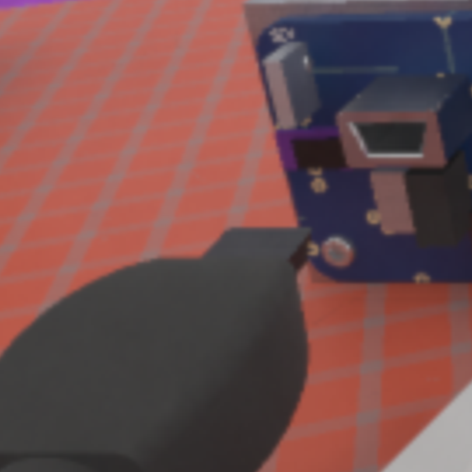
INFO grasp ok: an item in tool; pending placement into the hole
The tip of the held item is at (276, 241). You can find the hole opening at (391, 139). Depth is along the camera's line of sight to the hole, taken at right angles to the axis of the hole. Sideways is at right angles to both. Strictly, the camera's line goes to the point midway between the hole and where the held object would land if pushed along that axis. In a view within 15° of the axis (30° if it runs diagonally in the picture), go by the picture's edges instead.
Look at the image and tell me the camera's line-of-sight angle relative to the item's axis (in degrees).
37

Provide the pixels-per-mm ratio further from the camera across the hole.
6.8

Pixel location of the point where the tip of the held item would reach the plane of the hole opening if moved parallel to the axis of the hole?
(388, 126)

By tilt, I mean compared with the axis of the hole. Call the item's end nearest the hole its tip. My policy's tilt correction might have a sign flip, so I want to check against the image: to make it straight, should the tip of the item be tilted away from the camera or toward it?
The tip should be tilted toward the camera.

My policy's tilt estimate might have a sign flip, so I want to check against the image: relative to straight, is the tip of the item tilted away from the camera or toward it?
The tip is tilted away from the camera.

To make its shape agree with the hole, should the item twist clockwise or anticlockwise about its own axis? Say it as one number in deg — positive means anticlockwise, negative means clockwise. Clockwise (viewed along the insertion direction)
3

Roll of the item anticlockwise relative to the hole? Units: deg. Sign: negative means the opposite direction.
-3

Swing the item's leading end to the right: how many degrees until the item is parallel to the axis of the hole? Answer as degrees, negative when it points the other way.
3

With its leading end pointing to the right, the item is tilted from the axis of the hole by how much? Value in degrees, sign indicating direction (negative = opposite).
-3

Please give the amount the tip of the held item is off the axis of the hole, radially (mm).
1.8
